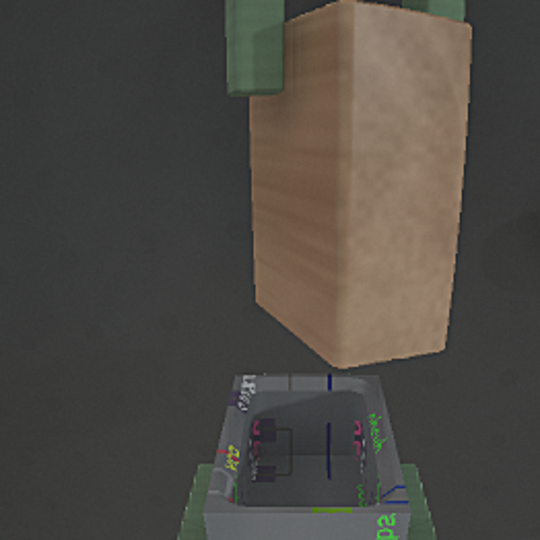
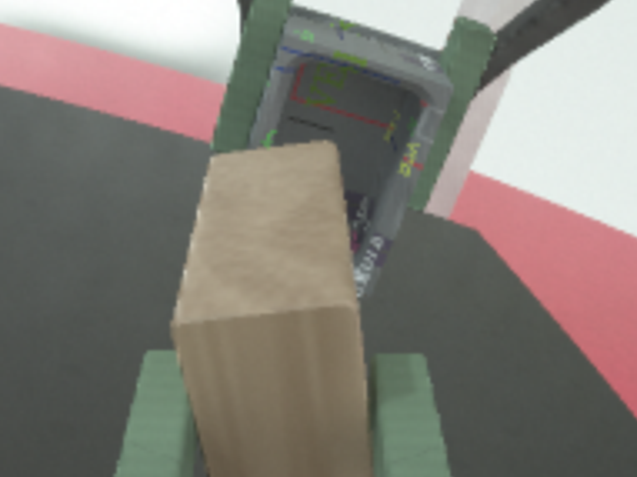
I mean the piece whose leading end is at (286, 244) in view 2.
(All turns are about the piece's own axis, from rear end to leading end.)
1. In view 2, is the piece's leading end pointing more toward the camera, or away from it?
away
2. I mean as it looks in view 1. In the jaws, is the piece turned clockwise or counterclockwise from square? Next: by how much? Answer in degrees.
8° counterclockwise
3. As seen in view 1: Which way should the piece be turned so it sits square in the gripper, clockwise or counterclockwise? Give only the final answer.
clockwise
